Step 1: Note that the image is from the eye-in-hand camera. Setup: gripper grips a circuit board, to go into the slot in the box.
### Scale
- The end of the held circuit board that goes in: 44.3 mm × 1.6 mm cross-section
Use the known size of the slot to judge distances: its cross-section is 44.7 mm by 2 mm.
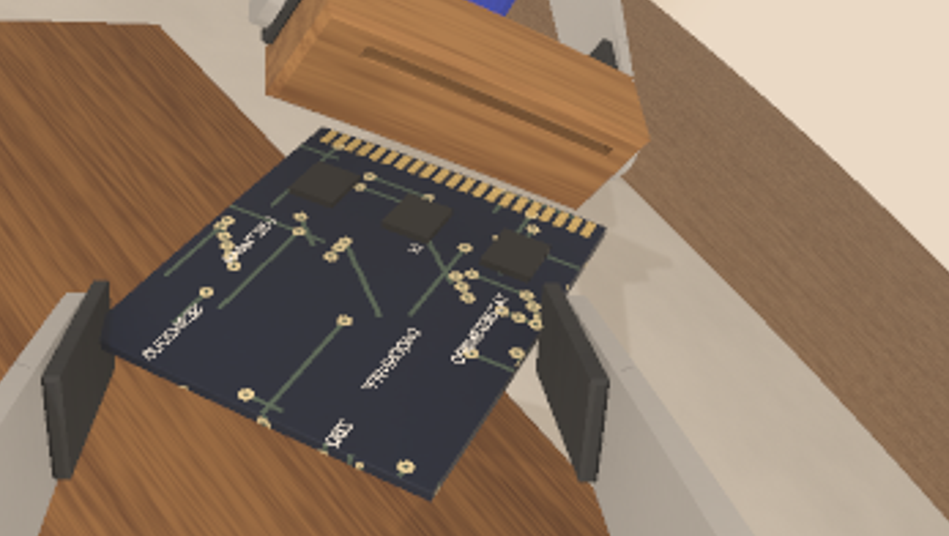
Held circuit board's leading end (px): (459, 177)
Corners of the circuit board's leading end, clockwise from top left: (325, 126), (605, 225), (602, 235), (324, 135)
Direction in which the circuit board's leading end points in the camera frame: [0.50, -0.57, 0.66]
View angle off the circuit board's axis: 37.9 deg
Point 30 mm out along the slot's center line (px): (521, 264)
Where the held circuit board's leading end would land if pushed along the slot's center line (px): (450, 108)
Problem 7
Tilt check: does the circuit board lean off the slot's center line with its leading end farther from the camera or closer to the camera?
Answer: Farther
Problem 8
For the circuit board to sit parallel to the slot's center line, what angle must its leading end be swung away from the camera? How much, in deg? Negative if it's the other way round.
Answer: -22.2
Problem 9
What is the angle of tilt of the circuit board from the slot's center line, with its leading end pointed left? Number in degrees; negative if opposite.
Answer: -27.2
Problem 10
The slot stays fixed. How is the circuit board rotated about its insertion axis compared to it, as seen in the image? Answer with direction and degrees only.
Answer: counterclockwise 28.8 degrees
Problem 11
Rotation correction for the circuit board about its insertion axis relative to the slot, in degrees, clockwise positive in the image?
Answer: +28.8
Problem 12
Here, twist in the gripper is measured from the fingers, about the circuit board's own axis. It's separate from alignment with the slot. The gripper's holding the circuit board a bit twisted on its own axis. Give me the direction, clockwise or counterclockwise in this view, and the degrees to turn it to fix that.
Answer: Counterclockwise, 2.9°
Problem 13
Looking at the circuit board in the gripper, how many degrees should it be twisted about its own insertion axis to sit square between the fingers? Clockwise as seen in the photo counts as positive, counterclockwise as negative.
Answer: -2.9°
